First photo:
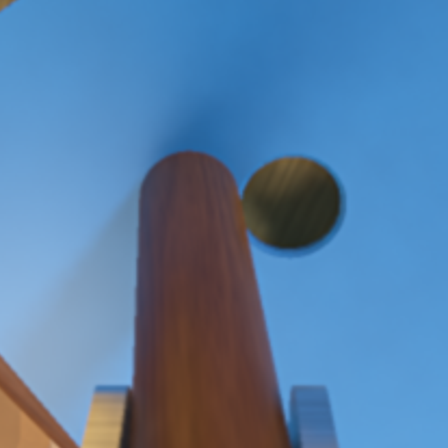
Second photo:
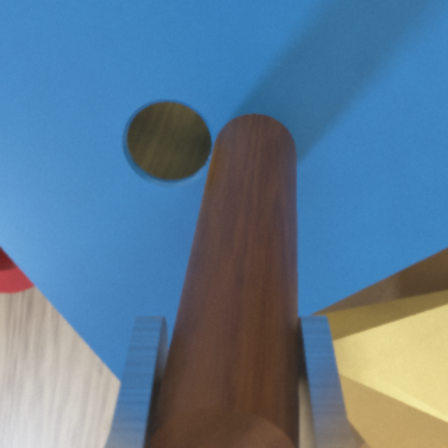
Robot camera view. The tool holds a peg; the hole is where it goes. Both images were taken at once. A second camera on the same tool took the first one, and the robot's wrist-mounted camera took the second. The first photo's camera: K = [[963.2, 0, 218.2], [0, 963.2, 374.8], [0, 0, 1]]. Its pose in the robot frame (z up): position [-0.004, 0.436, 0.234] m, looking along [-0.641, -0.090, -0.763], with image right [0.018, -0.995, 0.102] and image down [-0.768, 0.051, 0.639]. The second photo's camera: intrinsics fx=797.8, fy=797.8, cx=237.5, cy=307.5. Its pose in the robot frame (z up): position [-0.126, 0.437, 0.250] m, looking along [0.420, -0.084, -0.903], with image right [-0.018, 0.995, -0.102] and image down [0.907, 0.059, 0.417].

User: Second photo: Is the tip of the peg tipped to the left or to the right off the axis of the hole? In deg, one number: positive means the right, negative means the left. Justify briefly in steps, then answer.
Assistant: Tip at [254, 154]
50 mm back along its center line: [241, 280]
If it were straight, that would be at [256, 281]
The difference has a component of 15.2 px to the left
At about 6.57 px/mm, that's 15.2 / 6.57 = 2.3 mm
Its tail end leans asin(2.3 / 50) = 3° that way, so its tip points to the right
=> +3
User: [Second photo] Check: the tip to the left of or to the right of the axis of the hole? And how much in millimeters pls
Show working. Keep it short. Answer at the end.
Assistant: Tip at [254, 154], hole at [168, 144]
Gap along the axis ≈ 0.5 mm
Pushed straight in, it lands at [254, 153]
Its miss has a component of 86.1 px to the right
Scale that way ≈ 4.9 px/mm
Offset = 86.1 / 4.9 = 17.6 mm
=> 17.6 mm right
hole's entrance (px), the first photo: [291, 207]
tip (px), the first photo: [189, 199]
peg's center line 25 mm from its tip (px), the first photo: [194, 261]
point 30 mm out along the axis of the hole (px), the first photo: [306, 284]
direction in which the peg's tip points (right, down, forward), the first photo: [-0.06, -0.52, 0.85]
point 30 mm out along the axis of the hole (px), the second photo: [154, 210]
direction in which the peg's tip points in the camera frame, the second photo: [0.06, -0.55, 0.84]
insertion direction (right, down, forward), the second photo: [0.01, -0.55, 0.84]
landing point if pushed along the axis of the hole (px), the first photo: [189, 198]
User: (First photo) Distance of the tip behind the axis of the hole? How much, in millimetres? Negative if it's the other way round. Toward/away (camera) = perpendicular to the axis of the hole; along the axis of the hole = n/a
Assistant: -3.2
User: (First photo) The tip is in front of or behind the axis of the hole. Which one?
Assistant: in front
